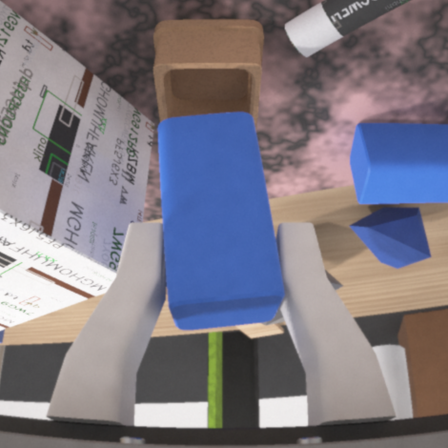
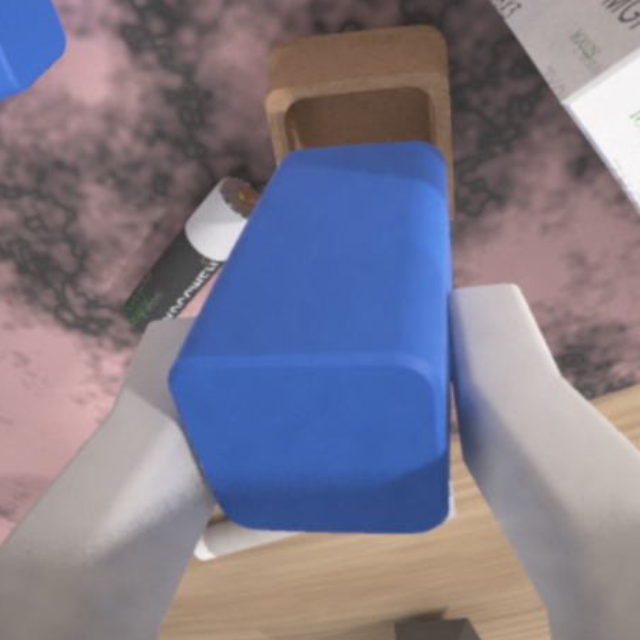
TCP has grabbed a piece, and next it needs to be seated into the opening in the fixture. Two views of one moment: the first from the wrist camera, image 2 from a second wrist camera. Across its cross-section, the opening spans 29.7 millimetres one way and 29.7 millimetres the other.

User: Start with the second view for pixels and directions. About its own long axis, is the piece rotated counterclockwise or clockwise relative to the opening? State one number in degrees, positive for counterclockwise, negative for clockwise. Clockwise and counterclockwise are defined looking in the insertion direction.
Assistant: 0
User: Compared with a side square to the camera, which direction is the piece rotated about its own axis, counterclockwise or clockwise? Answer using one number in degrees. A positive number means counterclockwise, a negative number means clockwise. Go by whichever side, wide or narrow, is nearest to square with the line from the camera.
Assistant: 18
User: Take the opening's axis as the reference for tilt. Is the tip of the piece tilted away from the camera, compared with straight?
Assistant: Yes
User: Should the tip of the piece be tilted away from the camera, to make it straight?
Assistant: No
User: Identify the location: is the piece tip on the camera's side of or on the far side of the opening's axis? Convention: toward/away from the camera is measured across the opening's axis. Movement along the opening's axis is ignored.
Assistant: far side
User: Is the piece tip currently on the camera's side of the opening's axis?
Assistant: no
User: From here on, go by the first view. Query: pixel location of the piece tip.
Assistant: (206, 141)
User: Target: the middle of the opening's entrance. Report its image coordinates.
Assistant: (208, 103)
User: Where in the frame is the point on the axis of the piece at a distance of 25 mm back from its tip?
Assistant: (214, 210)
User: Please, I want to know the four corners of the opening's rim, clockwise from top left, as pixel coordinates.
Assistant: (161, 71), (253, 70), (248, 133), (169, 133)
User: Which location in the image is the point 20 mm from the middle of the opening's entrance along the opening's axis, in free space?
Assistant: (206, 145)
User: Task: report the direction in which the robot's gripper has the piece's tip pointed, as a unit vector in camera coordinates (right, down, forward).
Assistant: [-0.11, -0.92, 0.37]
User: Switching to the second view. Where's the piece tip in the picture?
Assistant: (367, 218)
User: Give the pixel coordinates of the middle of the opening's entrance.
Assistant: (364, 160)
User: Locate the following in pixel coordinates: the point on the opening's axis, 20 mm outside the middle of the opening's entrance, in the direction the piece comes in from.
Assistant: (365, 214)
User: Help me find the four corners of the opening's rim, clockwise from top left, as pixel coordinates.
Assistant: (278, 103), (433, 86), (441, 214), (304, 228)
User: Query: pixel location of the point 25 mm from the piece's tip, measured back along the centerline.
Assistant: (349, 298)
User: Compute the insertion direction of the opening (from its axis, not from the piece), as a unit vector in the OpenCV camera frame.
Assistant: [-0.05, -0.69, 0.73]
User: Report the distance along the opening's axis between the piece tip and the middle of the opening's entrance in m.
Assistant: 0.0196 m
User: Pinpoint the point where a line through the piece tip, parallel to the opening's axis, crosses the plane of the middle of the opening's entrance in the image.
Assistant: (366, 165)
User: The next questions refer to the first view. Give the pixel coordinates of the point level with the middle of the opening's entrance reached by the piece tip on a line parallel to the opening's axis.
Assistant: (207, 101)
